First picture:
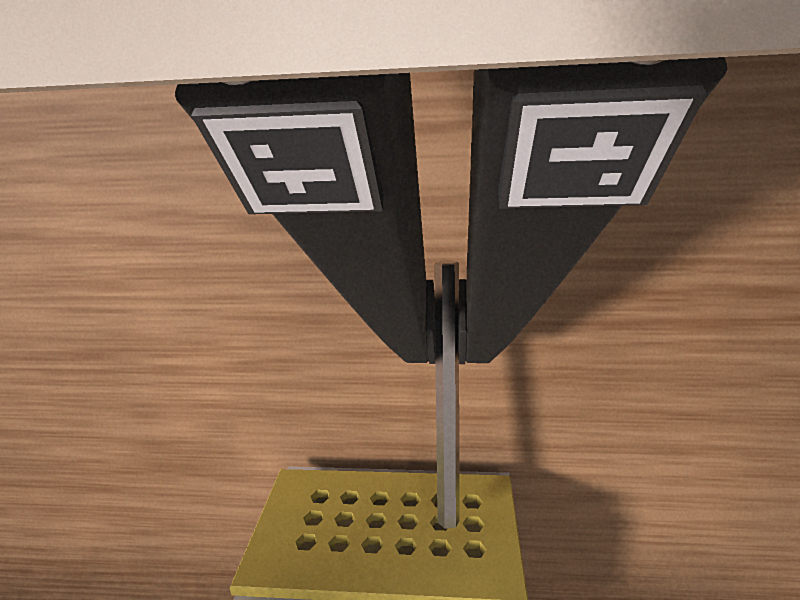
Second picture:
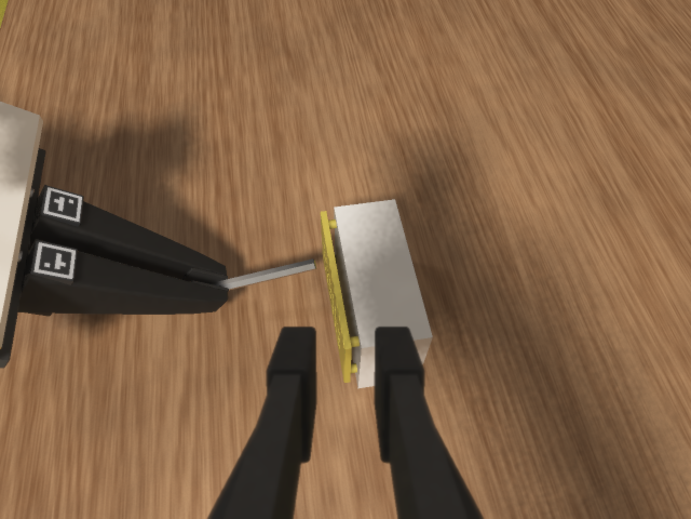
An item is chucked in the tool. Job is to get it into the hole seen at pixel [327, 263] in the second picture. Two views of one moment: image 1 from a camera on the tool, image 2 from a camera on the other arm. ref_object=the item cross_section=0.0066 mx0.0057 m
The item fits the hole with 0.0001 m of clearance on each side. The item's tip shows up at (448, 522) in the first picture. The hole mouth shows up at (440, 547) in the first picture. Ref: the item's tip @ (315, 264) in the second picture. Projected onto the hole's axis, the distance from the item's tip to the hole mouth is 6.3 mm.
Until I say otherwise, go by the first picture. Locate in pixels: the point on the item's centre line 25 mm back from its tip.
(447, 446)

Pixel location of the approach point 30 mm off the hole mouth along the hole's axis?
(438, 468)

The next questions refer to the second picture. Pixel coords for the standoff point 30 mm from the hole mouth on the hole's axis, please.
(272, 270)

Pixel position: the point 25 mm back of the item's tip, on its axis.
(272, 274)

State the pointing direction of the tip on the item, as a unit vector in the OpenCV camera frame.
[0.97, -0.23, -0.06]

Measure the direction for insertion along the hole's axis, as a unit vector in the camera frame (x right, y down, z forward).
[0.99, -0.14, 0.09]

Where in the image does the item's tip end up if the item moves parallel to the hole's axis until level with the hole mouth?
(326, 262)

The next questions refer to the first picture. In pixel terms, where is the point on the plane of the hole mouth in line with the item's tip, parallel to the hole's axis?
(448, 538)

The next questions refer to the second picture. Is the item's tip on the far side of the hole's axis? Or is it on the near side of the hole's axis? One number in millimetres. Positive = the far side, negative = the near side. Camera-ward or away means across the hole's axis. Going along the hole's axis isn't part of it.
4.2

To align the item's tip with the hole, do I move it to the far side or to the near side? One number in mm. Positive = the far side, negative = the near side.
-4.2

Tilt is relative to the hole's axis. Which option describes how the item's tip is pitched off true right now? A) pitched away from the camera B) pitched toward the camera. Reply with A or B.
B

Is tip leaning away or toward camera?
toward

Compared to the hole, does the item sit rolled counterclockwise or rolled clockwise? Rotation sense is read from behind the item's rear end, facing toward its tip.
counterclockwise

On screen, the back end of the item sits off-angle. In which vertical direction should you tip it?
Up

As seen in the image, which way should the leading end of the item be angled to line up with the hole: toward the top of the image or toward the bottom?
bottom
